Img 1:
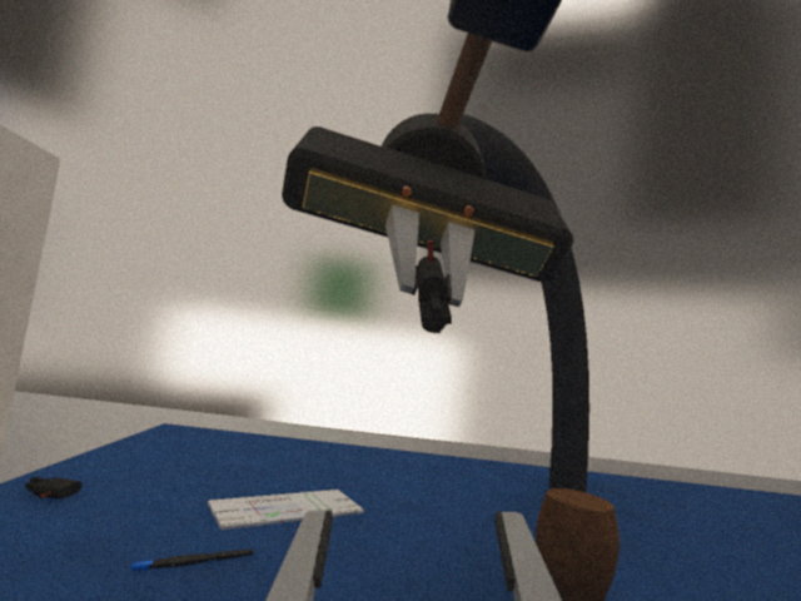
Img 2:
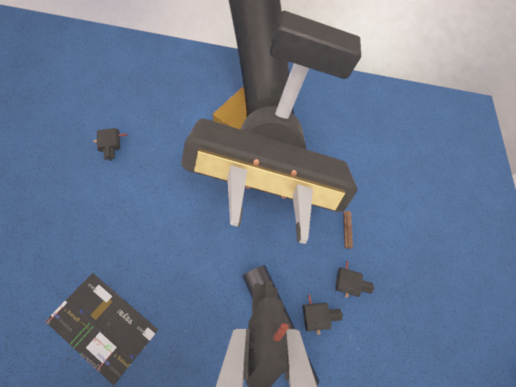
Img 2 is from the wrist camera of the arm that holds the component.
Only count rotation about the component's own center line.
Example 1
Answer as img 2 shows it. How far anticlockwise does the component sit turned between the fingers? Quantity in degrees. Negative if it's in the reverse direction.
-18.7
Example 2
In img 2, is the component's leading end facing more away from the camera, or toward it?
away
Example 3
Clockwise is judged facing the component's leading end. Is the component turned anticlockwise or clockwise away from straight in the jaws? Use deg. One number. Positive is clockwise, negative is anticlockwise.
-18.7
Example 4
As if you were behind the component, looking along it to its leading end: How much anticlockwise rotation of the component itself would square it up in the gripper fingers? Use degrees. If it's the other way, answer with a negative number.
+18.7
